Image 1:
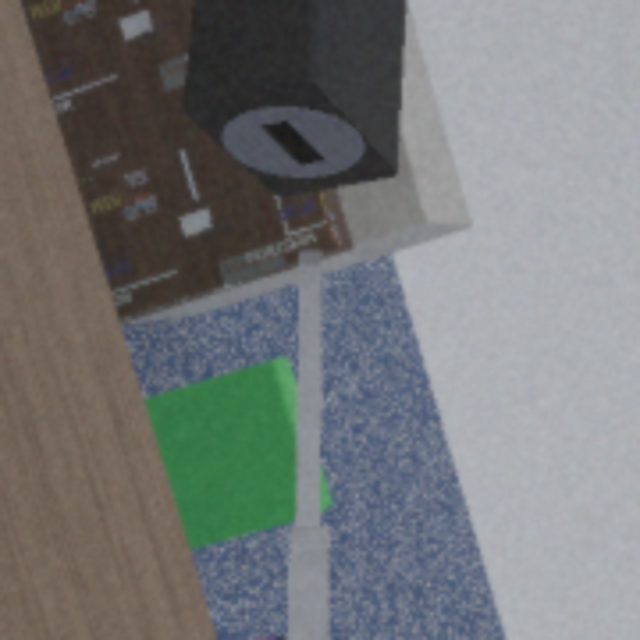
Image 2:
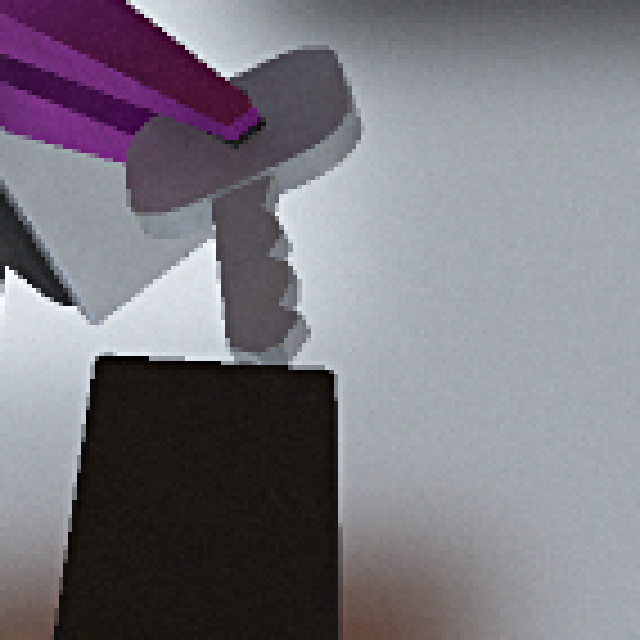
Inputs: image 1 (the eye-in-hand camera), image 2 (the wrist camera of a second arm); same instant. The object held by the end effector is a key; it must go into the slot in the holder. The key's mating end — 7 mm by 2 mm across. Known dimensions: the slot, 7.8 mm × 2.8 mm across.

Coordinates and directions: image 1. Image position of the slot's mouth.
x=293, y=143

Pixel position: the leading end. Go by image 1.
x=310, y=256

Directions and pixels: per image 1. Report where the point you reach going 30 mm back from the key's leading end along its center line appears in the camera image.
x=307, y=561

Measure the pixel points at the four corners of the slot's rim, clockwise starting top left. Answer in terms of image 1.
x=259, y=125, x=286, y=120, x=326, y=160, x=300, y=165

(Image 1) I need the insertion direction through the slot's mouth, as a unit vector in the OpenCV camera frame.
[0.06, -0.96, 0.28]

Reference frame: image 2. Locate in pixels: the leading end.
x=274, y=358

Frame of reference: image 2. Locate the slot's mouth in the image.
x=211, y=429

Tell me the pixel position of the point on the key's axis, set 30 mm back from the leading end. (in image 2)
x=248, y=191

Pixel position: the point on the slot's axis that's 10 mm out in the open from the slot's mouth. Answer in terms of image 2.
x=216, y=349

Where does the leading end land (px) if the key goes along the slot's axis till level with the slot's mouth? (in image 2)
x=272, y=432

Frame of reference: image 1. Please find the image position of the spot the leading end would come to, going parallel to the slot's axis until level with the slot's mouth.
x=316, y=166

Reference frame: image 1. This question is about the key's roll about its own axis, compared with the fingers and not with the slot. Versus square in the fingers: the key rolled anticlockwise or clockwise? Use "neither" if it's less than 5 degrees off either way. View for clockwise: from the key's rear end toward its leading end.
neither

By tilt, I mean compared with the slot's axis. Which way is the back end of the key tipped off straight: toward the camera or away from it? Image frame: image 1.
The back end is tipped toward the camera.

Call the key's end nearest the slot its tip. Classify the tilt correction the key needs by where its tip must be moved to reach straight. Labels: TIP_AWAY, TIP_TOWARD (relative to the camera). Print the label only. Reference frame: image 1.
TIP_TOWARD

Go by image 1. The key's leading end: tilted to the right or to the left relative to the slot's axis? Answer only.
Left

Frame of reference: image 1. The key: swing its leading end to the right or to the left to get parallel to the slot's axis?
Right

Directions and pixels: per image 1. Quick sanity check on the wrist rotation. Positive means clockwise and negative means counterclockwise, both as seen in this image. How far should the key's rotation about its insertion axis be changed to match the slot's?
-28°

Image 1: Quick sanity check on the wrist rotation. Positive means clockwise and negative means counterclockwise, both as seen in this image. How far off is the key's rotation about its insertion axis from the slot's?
28°

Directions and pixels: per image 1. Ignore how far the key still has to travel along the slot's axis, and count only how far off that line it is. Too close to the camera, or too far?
Too far.

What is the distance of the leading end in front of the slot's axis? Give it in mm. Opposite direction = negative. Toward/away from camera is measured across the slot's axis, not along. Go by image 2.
-0.1
